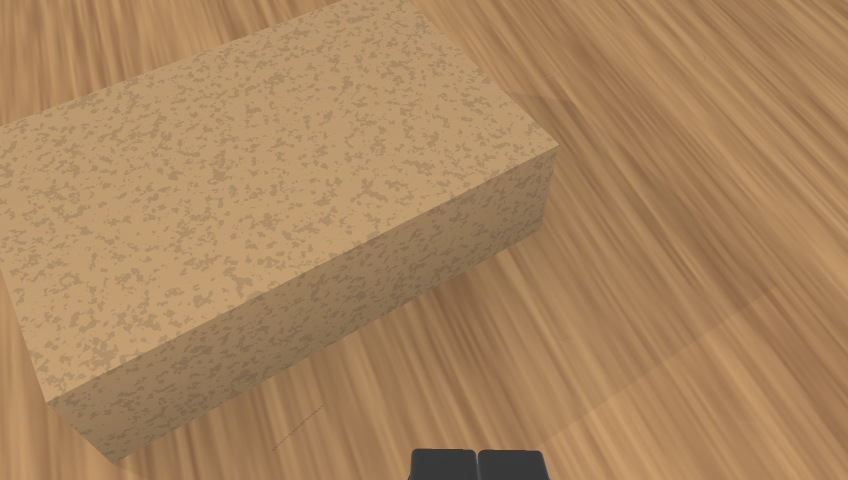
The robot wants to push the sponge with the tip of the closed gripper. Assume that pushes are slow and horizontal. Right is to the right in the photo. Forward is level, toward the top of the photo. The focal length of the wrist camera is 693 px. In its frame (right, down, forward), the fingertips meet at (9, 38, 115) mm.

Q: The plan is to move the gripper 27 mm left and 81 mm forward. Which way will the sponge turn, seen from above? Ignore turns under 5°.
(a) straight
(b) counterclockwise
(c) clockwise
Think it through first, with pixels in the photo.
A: The push goes from (476, 469) to (347, 122).
In the photo, it goes mostly up.
The center of mass is at (270, 189). Projected to the push's height, it's at (266, 172).
The push's line passes right of the center of mass.
Pushing up, right of the center of mass, turns it counterclockwise.
Answer: b
